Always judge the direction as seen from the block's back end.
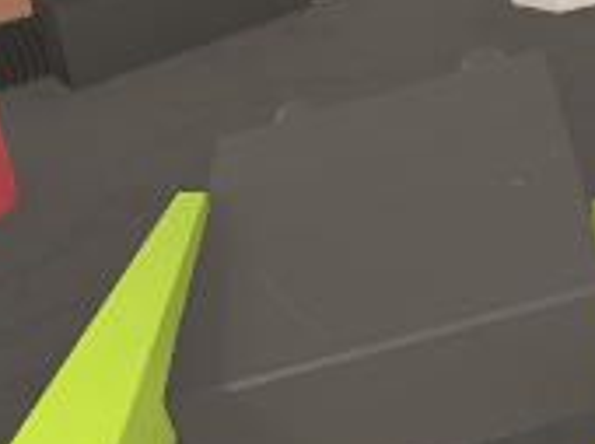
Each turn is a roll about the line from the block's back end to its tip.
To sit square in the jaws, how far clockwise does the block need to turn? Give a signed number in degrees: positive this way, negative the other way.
+18

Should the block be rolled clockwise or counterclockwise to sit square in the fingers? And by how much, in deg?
Clockwise, 18°
